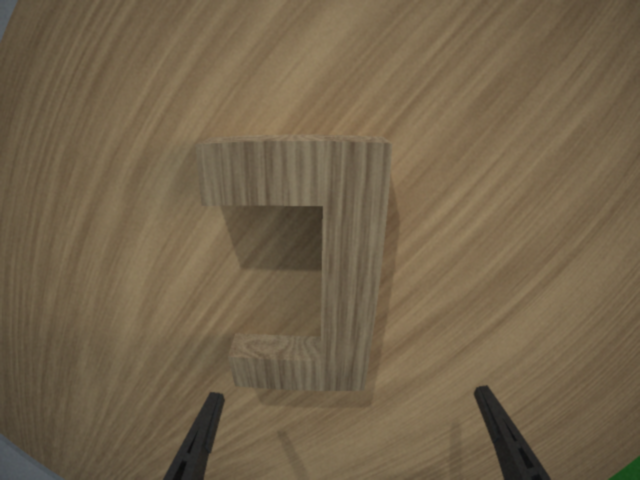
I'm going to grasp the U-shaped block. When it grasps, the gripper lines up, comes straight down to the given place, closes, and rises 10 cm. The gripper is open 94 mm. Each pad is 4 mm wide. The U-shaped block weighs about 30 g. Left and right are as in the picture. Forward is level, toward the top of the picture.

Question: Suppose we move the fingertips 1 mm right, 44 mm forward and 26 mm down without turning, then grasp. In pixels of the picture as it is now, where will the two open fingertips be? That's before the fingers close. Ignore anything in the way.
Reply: (223, 259) and (481, 257)

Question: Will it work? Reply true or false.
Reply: true
